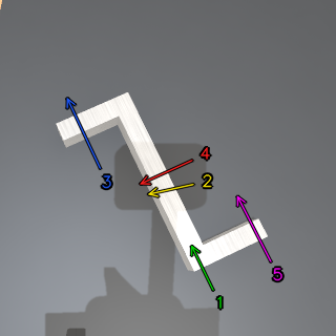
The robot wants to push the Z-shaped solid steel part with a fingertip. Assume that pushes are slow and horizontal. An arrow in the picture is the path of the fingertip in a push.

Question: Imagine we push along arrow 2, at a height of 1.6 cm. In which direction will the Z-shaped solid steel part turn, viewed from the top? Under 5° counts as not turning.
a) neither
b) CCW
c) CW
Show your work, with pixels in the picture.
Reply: The push goes from [193, 184] to [149, 194].
In the picture, it goes mostly left.
The center of mass is at [158, 181].
The push's line passes below the center of mass.
Pushing left, below the center of mass, turns it clockwise.
Answer: c
